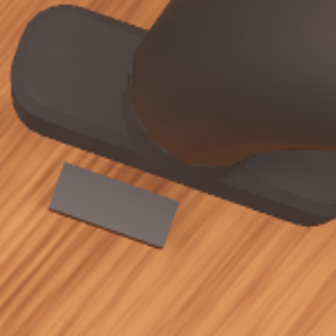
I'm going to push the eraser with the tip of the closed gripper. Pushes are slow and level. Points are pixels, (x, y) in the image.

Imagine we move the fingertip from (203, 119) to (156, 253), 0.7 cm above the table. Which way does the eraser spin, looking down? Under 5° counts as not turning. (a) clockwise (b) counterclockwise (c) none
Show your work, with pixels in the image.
In the image, it goes mostly down.
The center of mass is at (113, 206).
The push's line passes right of the center of mass.
Pushing down, right of the center of mass, turns it clockwise.
Answer: a
